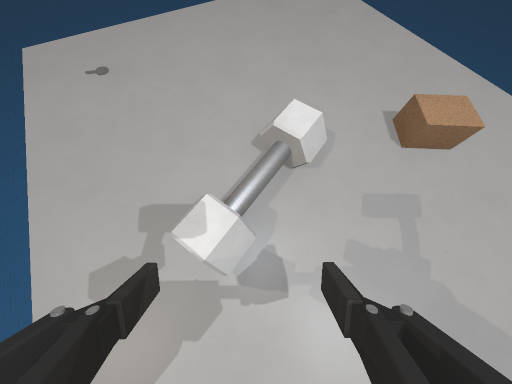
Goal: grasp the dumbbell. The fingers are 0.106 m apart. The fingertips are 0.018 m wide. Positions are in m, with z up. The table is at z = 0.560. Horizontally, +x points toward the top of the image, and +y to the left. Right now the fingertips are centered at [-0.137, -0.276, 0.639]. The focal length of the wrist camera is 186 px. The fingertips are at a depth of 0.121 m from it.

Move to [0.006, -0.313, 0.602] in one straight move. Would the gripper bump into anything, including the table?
Yes.

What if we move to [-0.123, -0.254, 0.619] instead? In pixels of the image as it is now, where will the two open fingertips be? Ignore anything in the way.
[146, 256] and [282, 256]

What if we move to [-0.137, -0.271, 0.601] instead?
[175, 276] and [301, 276]
